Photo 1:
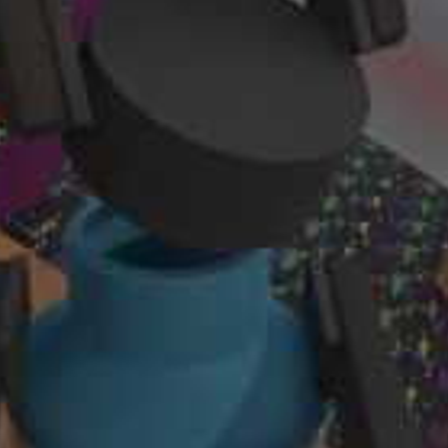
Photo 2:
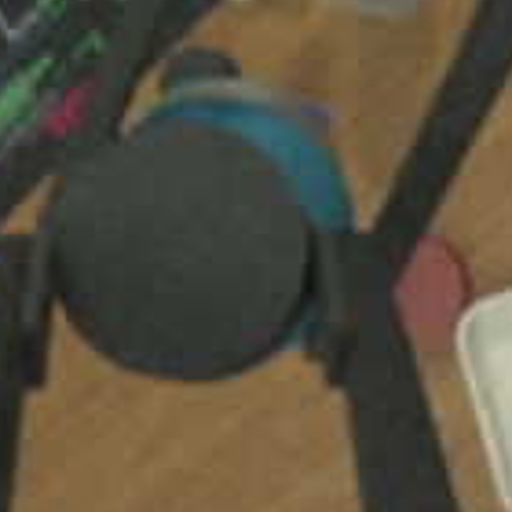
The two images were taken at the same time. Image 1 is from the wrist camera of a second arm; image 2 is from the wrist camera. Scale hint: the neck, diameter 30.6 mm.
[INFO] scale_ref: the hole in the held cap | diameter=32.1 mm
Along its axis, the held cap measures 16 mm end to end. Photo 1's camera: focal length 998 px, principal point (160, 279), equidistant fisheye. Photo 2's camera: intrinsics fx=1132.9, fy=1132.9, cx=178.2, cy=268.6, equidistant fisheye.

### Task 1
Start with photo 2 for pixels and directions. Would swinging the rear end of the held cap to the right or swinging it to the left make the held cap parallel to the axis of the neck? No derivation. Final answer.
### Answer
right
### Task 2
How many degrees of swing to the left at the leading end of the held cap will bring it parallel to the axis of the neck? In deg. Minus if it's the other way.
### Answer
+12
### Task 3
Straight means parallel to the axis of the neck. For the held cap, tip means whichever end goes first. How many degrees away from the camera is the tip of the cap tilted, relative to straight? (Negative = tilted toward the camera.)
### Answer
23°
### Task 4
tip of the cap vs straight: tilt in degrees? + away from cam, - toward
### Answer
+23°
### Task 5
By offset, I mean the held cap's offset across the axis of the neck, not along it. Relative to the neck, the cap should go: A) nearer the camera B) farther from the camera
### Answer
B
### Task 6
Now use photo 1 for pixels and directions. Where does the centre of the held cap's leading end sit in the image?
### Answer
(193, 145)
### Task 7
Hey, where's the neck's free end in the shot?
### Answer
(167, 227)
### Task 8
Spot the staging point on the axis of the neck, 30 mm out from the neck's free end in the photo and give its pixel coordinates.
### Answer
(168, 31)
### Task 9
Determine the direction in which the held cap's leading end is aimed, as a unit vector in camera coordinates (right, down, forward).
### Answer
[-0.28, 0.60, 0.75]
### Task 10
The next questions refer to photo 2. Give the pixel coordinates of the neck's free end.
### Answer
(206, 279)
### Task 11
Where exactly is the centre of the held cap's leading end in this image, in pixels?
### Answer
(197, 263)
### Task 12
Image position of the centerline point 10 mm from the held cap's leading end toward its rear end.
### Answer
(184, 254)
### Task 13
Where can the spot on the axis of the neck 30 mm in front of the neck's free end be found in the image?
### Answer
(191, 342)
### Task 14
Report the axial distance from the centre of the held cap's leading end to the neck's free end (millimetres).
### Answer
16.0
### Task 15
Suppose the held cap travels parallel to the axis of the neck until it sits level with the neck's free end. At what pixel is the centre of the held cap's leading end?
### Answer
(205, 235)
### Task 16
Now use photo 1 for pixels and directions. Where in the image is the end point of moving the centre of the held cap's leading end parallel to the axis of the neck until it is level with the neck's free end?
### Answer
(192, 249)
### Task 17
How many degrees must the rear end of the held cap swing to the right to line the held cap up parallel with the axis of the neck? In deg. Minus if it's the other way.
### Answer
-16
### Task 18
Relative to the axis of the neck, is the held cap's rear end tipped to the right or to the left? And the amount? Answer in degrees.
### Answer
16° right
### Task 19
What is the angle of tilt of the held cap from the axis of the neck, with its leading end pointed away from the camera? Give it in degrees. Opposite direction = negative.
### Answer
+20
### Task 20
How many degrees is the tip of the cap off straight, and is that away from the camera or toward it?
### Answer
20°, away from the camera
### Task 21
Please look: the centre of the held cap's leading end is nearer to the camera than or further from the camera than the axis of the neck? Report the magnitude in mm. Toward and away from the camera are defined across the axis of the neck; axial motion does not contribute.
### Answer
6.7 mm nearer
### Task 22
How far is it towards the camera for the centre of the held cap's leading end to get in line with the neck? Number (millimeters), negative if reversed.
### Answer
-6.7
